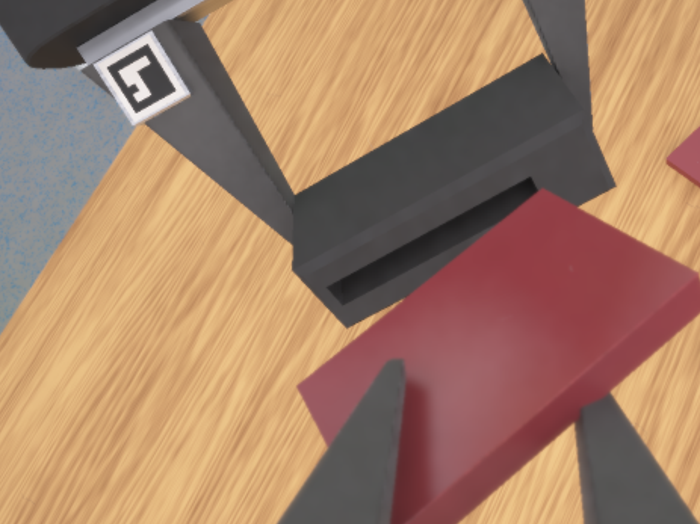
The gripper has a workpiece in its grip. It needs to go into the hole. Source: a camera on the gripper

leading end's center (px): (431, 296)
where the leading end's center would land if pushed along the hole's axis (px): (406, 184)

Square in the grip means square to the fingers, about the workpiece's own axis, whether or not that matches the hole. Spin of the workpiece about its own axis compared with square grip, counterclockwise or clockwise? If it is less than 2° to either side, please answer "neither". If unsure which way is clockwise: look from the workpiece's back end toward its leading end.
counterclockwise
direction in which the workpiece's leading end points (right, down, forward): [-0.47, -0.42, 0.78]
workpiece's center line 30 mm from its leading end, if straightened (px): (460, 427)

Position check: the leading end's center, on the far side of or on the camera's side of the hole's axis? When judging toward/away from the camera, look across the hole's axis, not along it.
camera's side
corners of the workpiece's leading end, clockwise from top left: (295, 385), (542, 187), (555, 215), (318, 407)
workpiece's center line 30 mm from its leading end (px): (520, 385)
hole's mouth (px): (432, 243)

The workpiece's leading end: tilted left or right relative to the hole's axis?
left

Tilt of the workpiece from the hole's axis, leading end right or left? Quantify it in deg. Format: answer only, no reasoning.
left, 18.9°

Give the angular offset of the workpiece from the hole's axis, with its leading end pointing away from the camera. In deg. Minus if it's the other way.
7.7

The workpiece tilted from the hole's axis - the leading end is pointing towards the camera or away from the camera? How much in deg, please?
away, 7.7°

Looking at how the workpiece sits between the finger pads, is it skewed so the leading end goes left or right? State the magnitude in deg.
left, 29.3°
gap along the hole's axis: 39 mm
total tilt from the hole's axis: 20.4°
